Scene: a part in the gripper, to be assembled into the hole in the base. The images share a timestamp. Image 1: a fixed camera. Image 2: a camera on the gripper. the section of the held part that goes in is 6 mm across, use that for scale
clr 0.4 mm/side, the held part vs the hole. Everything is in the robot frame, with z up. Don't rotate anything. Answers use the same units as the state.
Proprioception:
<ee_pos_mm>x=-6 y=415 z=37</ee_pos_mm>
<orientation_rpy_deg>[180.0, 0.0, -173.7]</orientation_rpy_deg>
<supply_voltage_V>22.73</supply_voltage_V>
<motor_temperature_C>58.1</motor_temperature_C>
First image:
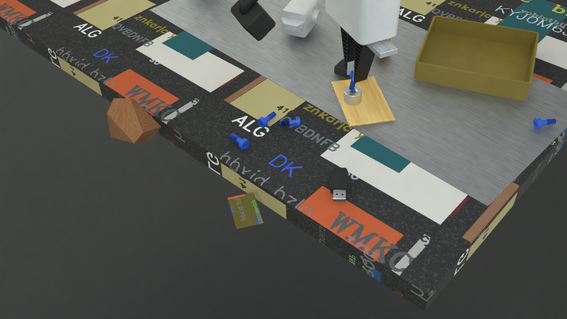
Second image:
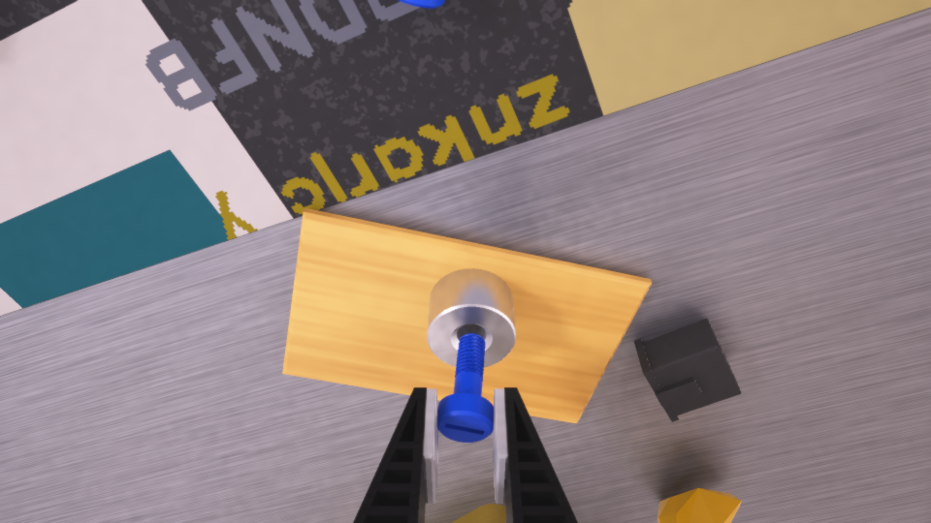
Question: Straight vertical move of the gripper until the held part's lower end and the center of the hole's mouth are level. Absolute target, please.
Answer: x=-6 y=415 z=34
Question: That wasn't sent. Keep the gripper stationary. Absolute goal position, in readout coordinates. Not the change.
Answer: x=-6 y=415 z=37
